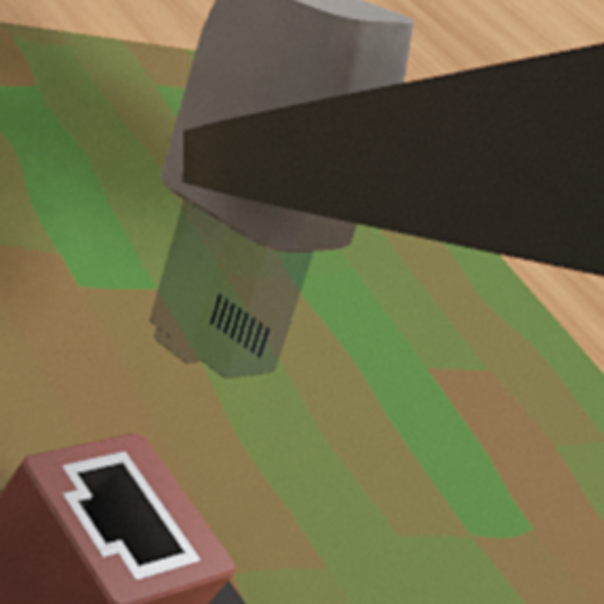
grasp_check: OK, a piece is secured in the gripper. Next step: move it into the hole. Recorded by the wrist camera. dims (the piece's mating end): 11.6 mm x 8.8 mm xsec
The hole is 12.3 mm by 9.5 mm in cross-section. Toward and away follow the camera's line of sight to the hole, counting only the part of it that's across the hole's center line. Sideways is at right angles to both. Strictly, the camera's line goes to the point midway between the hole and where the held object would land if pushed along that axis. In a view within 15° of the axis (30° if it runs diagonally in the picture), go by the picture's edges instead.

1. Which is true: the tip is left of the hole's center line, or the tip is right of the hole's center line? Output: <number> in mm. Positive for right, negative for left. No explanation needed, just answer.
-3.7
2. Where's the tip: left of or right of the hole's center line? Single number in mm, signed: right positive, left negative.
-3.7
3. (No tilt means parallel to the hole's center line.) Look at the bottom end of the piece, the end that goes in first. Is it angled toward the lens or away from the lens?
toward
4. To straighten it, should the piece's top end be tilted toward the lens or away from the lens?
Toward the lens, 9 degrees.
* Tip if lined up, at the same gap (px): (234, 378)
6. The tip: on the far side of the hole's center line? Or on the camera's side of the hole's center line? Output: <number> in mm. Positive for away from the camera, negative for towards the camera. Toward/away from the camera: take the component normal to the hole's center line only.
1.8
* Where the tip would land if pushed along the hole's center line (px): (109, 481)
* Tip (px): (209, 347)
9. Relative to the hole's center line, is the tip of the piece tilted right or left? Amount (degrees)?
17° right
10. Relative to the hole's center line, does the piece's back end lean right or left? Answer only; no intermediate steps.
Left
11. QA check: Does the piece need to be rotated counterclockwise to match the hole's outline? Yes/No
Yes
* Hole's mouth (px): (130, 512)
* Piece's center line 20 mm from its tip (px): (265, 166)
